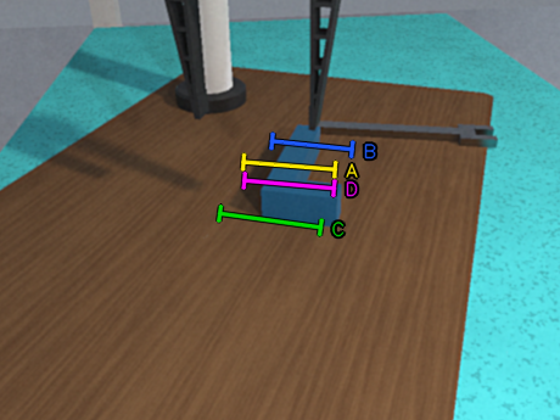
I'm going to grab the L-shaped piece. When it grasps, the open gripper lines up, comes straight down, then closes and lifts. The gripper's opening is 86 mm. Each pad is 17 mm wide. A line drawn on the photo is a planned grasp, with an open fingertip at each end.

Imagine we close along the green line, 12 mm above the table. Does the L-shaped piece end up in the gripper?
No
